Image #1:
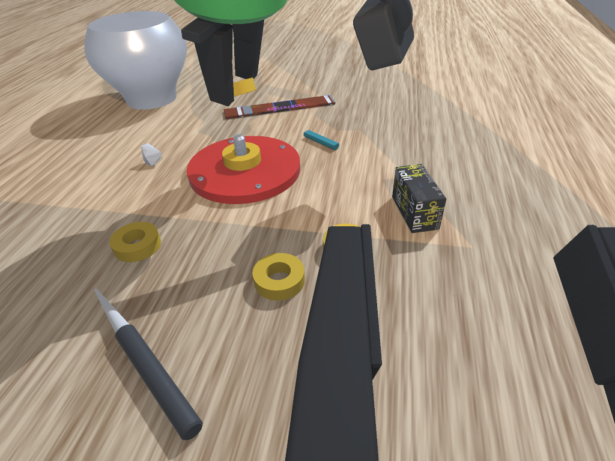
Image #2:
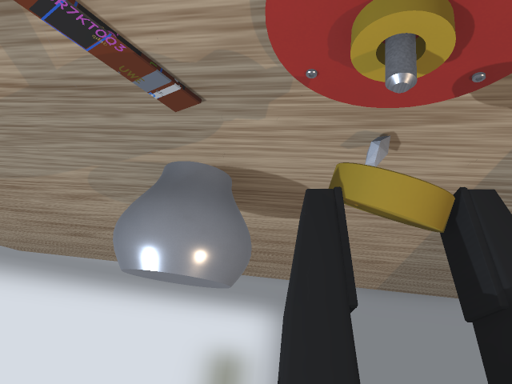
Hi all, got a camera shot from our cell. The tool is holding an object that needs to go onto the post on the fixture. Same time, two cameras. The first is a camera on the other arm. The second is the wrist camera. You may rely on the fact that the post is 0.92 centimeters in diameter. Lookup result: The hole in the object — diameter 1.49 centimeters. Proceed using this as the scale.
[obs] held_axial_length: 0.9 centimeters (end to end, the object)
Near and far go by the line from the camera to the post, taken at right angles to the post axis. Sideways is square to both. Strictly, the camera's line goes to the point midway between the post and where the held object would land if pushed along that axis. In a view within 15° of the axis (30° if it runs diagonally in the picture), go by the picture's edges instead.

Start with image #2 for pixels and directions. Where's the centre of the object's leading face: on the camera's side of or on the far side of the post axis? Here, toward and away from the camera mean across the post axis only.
Camera's side

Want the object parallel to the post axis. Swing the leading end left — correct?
Yes

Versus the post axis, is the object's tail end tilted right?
No

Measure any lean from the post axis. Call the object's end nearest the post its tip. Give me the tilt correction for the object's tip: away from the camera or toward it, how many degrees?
Away from the camera, 14°

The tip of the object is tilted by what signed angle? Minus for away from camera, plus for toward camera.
+14°

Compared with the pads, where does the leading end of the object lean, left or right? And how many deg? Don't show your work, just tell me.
19 degrees right

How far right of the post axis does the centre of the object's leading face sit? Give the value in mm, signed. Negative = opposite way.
-2.5

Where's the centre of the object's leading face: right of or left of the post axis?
Left

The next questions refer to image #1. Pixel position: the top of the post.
(238, 135)

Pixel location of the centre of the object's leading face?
(236, 95)

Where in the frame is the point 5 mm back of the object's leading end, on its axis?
(234, 88)

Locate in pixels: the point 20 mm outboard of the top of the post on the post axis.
(234, 112)

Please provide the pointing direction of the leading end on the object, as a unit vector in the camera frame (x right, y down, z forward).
[0.25, 0.90, 0.36]

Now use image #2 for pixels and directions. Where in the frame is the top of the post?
(400, 87)

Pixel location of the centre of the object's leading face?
(392, 181)

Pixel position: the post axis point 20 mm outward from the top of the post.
(401, 145)

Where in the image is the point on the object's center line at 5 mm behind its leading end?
(386, 198)

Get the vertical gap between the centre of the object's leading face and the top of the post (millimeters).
32.4

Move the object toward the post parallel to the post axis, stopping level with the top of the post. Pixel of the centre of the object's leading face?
(392, 83)

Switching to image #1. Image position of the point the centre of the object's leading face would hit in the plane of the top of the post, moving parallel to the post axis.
(242, 134)

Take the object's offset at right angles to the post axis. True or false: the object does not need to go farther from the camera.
True

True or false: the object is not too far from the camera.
False
